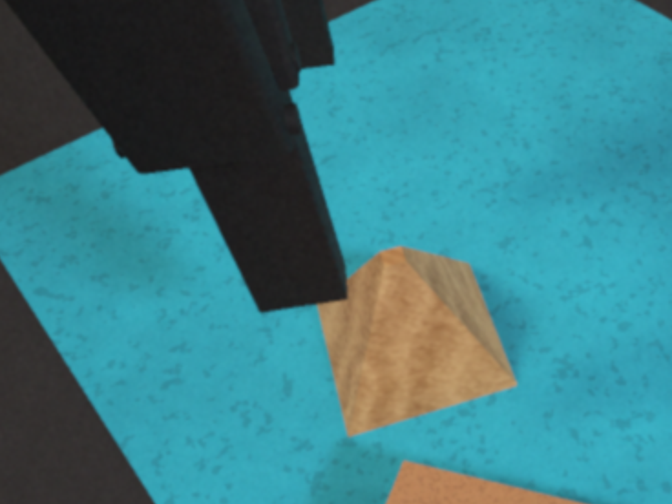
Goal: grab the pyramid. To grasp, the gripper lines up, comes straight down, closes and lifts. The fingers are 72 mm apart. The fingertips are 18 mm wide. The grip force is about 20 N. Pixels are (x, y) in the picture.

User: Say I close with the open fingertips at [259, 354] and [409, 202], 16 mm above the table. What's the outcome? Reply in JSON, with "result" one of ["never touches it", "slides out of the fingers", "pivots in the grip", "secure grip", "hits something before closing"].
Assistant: {"result": "slides out of the fingers"}
